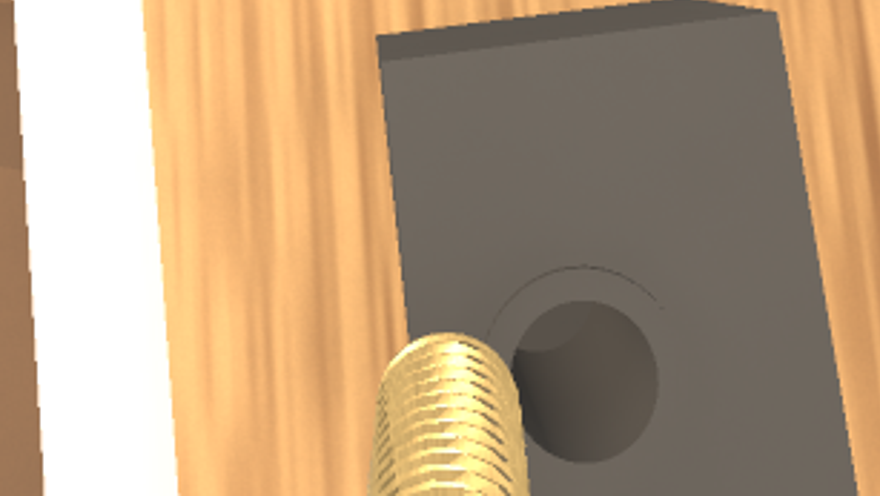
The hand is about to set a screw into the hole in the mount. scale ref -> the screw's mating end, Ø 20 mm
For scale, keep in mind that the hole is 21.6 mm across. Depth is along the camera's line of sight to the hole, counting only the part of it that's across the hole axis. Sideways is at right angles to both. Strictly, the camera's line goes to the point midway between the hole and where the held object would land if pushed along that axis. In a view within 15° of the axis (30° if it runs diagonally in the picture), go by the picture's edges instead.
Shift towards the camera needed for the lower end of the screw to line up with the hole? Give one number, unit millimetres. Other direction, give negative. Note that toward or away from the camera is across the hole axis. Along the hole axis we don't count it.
-7.5
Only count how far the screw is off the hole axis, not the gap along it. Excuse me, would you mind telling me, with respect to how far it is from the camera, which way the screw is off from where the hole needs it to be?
Too near the camera
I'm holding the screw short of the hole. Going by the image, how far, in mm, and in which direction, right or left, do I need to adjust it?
18.9 mm, right
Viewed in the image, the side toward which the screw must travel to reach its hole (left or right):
Right
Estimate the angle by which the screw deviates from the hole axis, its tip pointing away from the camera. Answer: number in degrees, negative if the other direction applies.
-9
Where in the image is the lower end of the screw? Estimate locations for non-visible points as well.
[447, 400]
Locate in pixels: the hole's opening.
[584, 380]
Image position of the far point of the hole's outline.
[612, 457]
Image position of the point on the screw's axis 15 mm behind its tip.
[447, 466]
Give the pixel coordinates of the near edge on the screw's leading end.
[423, 338]
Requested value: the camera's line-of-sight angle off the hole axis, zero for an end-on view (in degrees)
19°
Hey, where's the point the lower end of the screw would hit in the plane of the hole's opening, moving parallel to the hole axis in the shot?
[443, 381]
